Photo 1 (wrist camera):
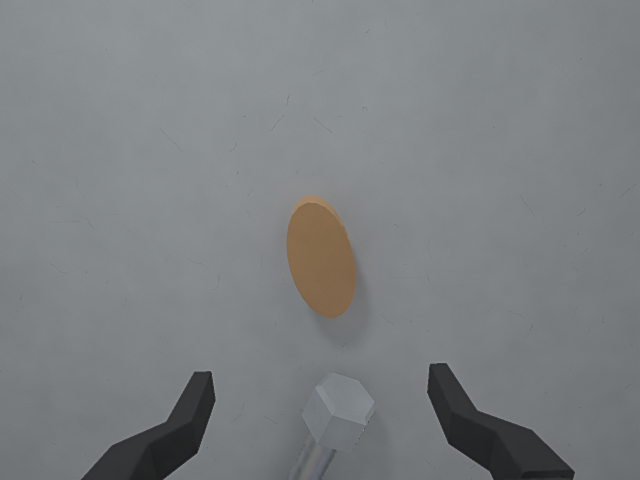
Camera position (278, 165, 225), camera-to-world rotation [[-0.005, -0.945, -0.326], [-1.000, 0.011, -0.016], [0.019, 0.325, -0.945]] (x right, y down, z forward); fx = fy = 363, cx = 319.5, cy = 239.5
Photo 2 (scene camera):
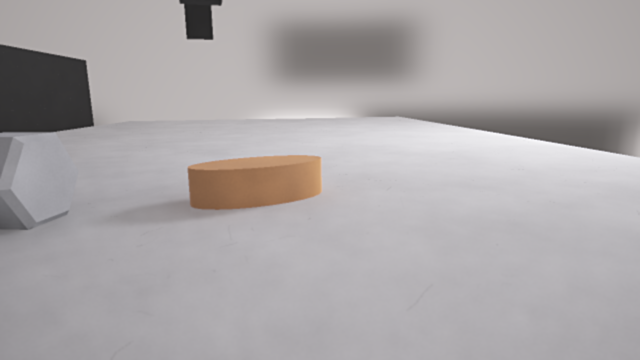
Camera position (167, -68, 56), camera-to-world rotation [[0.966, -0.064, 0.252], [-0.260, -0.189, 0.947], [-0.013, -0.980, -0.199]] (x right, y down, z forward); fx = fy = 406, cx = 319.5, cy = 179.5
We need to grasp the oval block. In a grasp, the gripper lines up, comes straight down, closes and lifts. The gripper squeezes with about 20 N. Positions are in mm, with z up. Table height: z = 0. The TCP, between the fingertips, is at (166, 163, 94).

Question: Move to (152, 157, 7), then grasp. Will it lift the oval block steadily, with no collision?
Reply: No.

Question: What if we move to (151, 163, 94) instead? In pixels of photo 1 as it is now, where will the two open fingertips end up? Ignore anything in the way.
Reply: (217, 413) and (425, 406)

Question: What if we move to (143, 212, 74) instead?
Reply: (130, 396) and (316, 389)

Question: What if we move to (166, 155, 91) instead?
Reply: (233, 381) and (444, 374)

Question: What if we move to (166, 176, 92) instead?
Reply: (184, 384) and (397, 377)

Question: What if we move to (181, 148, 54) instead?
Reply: (257, 310) and (435, 304)

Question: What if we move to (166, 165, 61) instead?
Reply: (225, 342) and (405, 336)

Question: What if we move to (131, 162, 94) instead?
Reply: (222, 445) and (423, 438)
